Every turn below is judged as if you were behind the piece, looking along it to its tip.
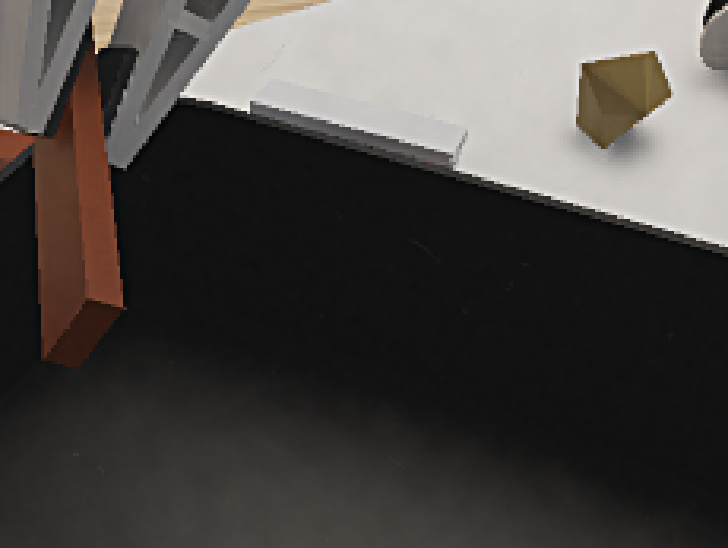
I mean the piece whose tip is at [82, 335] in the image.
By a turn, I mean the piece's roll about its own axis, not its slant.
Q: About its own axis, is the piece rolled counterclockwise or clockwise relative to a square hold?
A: Clockwise
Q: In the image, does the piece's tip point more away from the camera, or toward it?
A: Toward
